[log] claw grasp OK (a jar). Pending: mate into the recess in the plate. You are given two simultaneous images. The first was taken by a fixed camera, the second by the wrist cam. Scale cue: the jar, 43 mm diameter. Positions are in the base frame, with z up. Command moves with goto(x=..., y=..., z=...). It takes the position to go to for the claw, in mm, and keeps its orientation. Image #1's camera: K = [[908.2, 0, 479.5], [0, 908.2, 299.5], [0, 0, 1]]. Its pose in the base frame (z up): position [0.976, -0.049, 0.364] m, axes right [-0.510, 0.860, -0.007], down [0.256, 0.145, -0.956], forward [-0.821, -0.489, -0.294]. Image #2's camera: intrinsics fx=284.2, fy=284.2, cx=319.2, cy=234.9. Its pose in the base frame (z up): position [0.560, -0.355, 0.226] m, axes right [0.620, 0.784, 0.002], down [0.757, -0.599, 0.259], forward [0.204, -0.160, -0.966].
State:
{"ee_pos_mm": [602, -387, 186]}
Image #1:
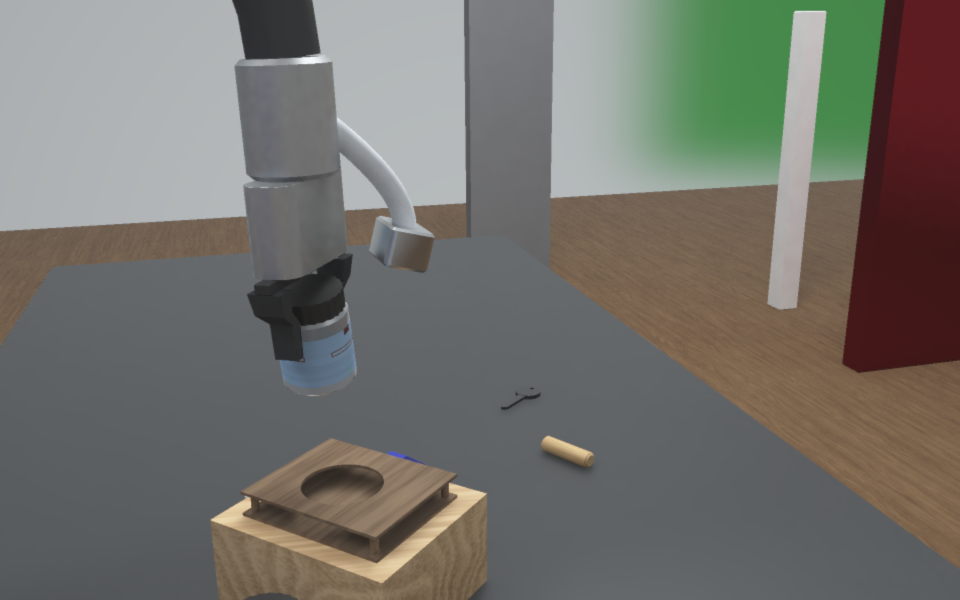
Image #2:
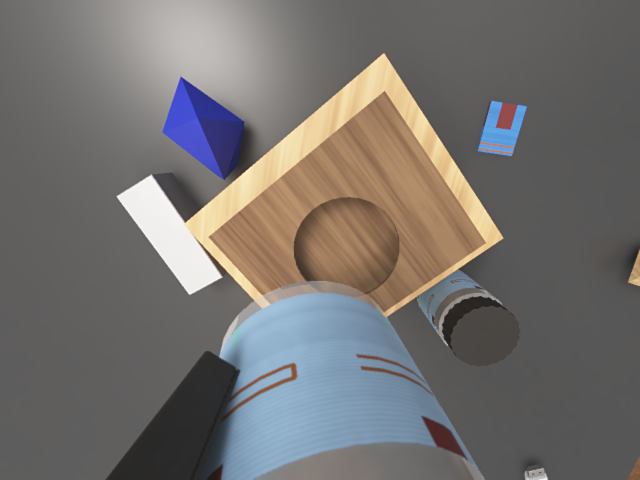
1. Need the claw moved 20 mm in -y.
goto(x=602, y=-407, z=186)
